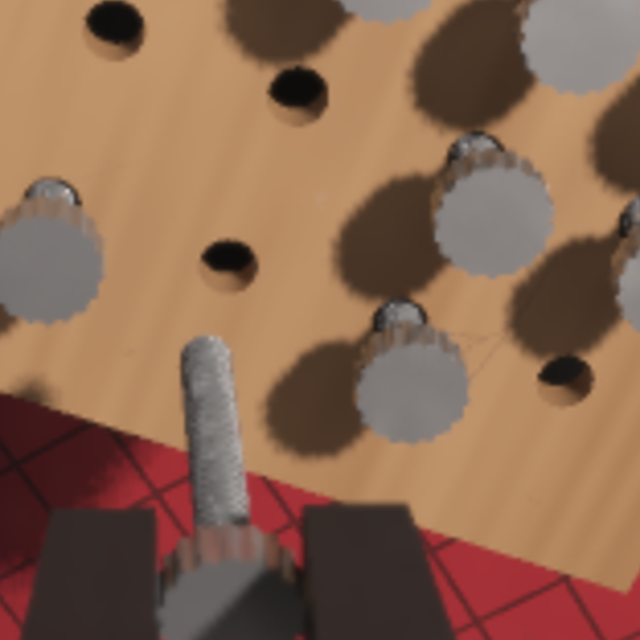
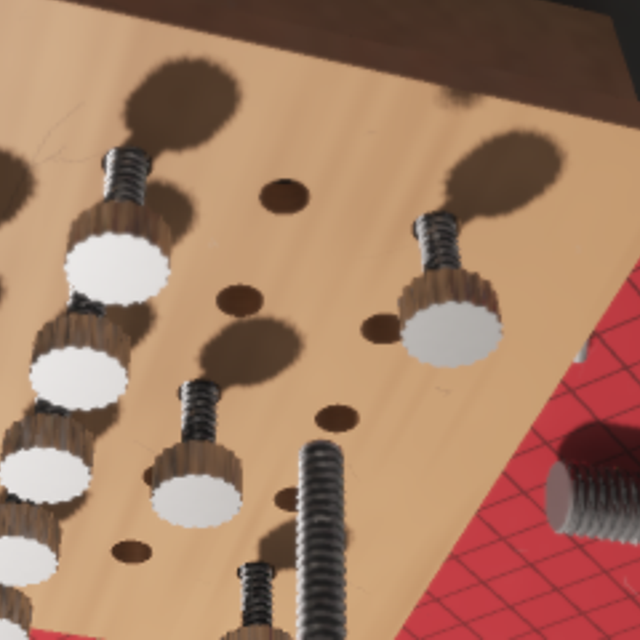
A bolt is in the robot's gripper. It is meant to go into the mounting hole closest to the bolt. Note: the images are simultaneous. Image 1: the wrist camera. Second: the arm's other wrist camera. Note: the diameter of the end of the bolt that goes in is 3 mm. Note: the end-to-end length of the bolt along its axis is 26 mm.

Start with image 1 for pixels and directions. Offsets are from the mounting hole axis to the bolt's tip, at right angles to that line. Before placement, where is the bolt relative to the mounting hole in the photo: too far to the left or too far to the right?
It's too far to the left.
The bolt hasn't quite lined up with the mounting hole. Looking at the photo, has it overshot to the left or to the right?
It has overshot to the left.
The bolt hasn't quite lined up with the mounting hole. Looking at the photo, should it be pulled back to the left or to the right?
It should be pulled back to the right.
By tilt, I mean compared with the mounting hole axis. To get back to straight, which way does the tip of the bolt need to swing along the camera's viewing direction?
Away from the camera
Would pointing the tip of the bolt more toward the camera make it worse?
Yes
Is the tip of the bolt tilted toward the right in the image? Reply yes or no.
no
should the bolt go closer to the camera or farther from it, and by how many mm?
farther from the camera, 3 mm
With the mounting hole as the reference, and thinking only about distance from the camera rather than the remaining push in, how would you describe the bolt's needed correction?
Further from the camera
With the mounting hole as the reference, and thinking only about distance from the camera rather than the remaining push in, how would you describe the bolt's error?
Closer to the camera than the target
